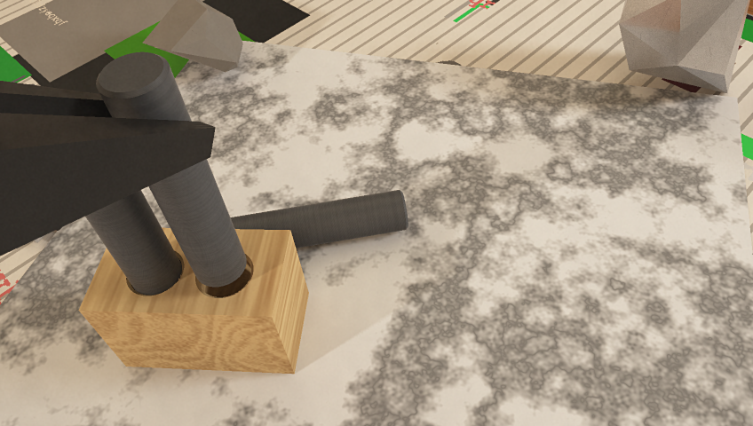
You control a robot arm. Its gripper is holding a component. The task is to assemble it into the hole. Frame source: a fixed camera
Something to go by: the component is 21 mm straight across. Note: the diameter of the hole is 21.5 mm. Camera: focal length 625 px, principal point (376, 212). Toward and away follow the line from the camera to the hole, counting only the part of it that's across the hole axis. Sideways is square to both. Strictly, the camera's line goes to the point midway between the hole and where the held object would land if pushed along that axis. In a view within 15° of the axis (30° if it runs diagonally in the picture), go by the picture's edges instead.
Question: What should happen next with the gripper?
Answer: It's lined up and straight, so slide it straight in.
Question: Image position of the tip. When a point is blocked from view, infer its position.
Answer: (221, 266)
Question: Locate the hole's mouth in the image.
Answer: (224, 273)
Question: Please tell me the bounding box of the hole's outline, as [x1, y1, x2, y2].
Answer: [198, 252, 250, 295]
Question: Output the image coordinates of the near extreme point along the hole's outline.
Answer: (233, 292)
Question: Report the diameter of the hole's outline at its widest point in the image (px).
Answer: 54 px
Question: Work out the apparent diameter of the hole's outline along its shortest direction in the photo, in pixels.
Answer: 41 px
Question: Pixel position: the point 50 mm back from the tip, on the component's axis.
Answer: (182, 183)
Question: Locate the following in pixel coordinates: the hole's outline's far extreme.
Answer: (216, 255)
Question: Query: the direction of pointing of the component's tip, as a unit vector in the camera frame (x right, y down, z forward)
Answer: [0.08, 0.64, 0.76]
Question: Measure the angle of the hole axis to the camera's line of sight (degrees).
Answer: 39°
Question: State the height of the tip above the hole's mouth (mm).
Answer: 4.3 mm
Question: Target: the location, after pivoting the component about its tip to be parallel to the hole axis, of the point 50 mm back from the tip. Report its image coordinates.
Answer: (182, 183)
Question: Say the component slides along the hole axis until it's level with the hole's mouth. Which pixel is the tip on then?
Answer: (224, 272)
